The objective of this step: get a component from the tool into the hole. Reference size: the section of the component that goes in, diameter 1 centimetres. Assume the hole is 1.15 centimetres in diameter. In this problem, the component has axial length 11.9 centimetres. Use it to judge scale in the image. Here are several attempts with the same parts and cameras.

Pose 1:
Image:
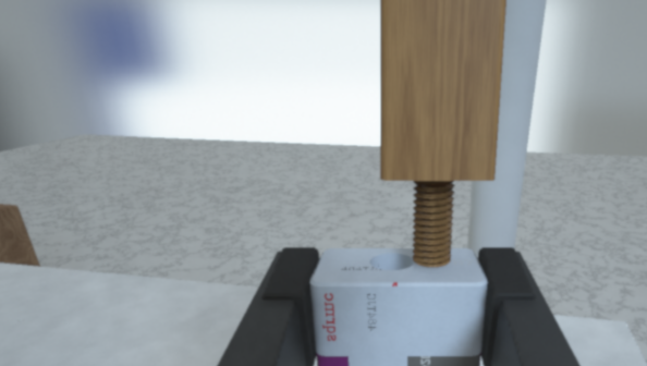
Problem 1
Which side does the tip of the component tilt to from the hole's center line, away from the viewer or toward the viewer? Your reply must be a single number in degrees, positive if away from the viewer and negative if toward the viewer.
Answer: 0
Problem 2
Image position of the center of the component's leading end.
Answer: (431, 260)
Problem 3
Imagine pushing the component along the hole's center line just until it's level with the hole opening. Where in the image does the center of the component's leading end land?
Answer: (431, 264)

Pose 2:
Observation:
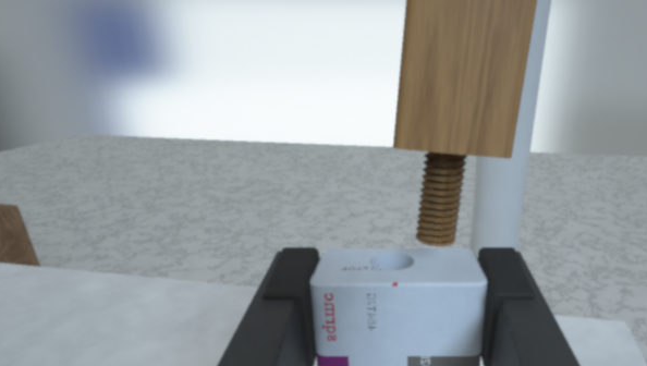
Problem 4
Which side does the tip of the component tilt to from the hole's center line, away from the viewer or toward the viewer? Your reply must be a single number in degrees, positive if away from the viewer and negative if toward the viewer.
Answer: 1
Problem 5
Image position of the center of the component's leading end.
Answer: (435, 239)
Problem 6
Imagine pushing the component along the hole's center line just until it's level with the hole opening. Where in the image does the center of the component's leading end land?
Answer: (434, 266)

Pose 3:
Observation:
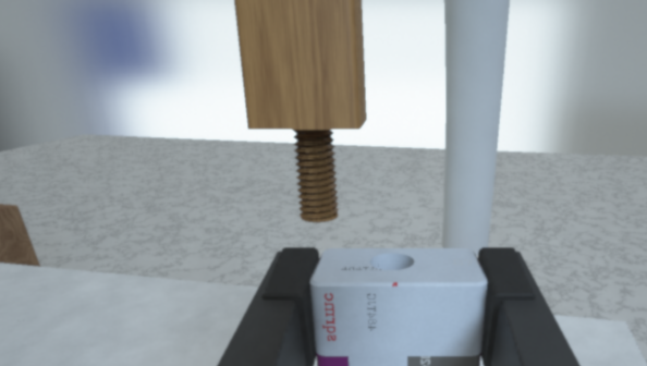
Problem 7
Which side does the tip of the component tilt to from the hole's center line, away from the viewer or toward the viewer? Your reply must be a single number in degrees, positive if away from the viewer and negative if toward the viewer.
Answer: 0
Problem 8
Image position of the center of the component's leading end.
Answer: (319, 217)
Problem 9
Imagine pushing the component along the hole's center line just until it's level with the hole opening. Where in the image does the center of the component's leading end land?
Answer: (322, 255)

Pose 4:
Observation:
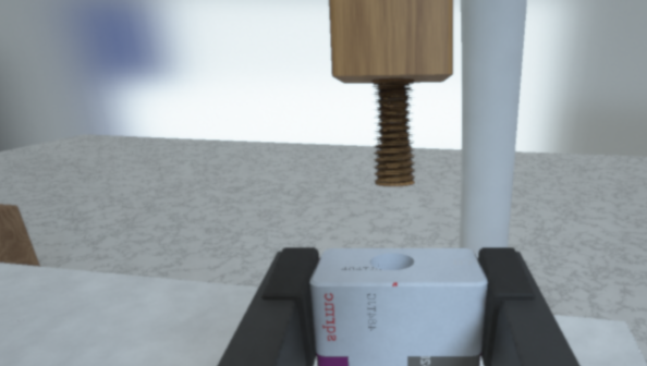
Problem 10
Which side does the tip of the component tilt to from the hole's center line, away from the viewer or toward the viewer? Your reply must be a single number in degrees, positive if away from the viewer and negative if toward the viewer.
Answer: -5
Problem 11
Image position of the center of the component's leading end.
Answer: (394, 184)
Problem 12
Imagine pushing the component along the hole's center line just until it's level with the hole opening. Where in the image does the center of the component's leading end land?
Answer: (395, 263)

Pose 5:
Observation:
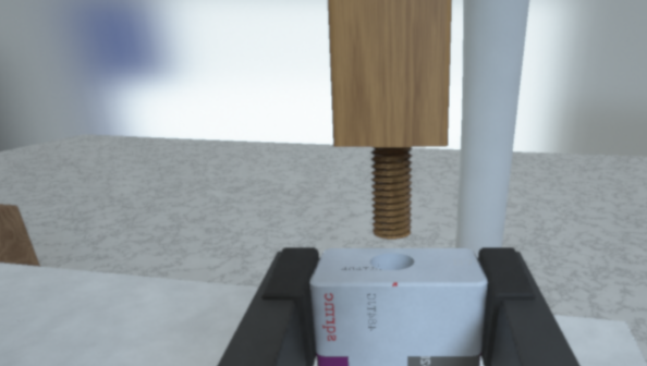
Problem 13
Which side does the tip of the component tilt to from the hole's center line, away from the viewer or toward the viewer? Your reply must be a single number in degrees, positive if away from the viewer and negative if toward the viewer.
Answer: 0
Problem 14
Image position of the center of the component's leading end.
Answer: (391, 233)
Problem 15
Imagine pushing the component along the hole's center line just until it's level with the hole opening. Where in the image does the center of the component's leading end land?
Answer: (392, 261)
